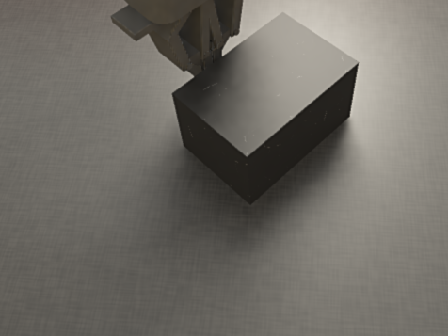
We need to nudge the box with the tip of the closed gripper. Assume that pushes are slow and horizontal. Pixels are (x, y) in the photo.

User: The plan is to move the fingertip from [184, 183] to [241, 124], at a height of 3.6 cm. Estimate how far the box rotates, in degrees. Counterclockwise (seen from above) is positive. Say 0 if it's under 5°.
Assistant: 0
